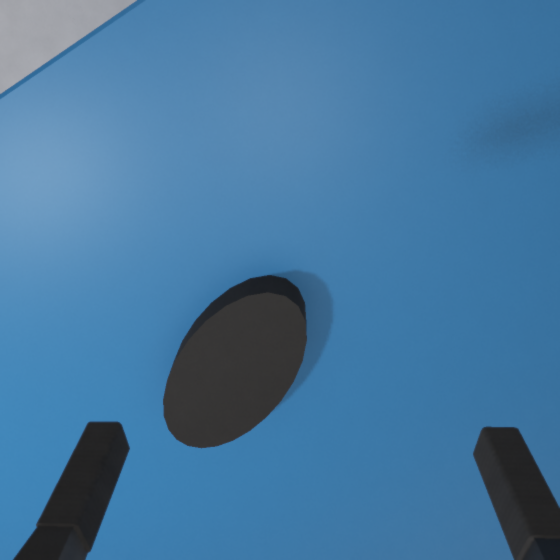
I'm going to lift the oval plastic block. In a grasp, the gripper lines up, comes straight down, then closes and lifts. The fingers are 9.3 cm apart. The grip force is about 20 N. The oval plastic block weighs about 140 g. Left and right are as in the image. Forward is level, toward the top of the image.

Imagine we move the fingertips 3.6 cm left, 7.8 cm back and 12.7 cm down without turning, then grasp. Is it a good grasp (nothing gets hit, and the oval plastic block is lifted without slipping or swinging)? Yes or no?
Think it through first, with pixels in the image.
Open fingertips: (162, 341) and (311, 342)
Their height above the table: 0.7 cm
Way in: clear.
The fingers overlap it by 1.1 cm from their tips.
Width at the pads: 7.6 cm
Once gripped, the pads press on it about 15° from head-on.
Weight: about 140 g
Center of mass: (231, 370), 2.4 cm horizontally from the middle of where it's gripped
The pads can hold that.
Answer: Yes

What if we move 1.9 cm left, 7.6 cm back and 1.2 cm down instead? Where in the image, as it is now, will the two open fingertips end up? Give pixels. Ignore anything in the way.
(127, 532) and (366, 539)

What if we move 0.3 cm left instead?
(116, 435) and (465, 440)

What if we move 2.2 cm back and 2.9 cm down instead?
(166, 405) and (431, 409)
